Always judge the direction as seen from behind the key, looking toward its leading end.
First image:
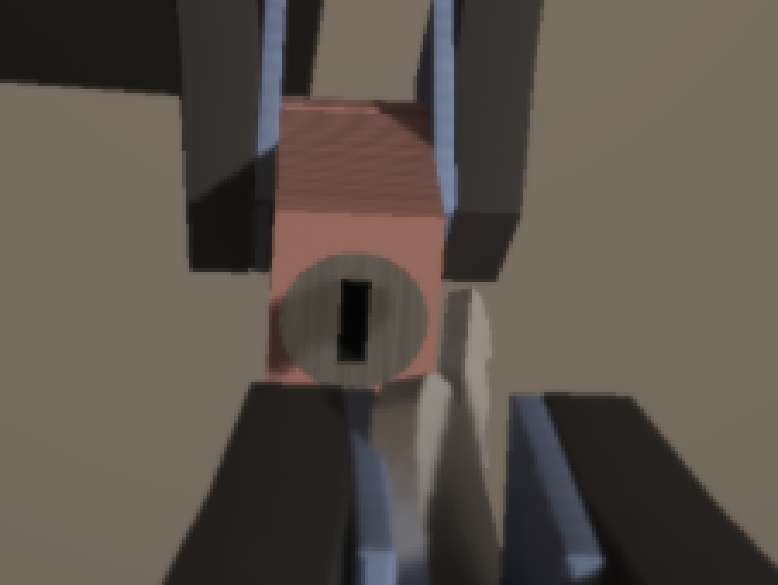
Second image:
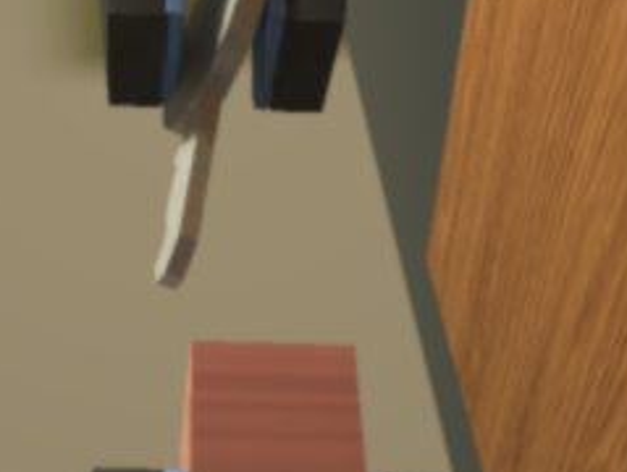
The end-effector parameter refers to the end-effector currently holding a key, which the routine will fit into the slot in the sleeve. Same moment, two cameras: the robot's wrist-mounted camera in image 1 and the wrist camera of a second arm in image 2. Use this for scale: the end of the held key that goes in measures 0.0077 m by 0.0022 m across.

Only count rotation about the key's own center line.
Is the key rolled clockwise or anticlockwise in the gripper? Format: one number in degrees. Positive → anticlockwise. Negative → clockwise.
+19
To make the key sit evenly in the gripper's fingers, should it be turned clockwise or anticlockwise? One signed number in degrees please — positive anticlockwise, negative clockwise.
-19
